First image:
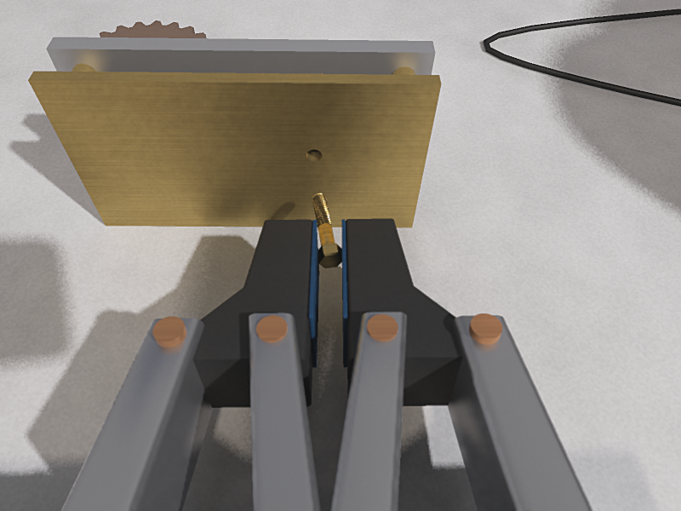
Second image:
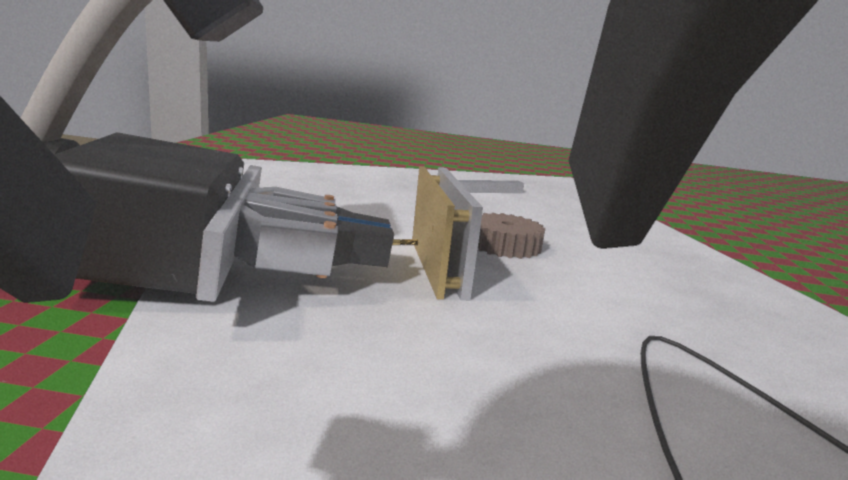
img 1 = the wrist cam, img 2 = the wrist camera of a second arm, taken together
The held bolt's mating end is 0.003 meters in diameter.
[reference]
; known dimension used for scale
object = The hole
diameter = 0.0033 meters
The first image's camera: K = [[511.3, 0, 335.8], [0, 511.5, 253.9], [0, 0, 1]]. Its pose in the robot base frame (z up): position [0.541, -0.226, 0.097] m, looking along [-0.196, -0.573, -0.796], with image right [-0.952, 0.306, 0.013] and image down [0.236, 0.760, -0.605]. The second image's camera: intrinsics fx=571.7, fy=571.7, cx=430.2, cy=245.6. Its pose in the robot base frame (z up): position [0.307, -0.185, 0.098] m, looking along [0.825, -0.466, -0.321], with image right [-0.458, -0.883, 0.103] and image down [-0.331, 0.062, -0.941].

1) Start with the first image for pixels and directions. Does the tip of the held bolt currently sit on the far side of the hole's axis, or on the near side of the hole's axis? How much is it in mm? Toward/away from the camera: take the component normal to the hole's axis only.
6 mm to the far side
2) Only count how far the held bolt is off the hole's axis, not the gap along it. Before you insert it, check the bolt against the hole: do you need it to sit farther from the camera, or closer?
Closer
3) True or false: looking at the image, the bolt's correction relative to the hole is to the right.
False
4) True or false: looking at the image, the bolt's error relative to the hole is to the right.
True
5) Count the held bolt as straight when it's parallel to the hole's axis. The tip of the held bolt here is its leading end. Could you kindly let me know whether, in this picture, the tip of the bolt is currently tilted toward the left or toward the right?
The tip is tilted toward the left.
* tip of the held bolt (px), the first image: x=319, y=197
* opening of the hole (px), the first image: x=314, y=155
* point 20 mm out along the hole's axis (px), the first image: x=311, y=228
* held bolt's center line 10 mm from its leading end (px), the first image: x=326, y=233
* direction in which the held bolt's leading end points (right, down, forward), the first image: [-0.16, -0.78, 0.60]
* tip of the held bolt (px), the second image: x=417, y=242
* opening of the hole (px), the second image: x=432, y=229
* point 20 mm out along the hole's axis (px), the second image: x=388, y=226
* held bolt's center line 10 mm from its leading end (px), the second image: x=395, y=242
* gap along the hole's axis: 6 mm
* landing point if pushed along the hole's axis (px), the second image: x=431, y=242
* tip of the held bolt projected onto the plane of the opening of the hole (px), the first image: x=319, y=176
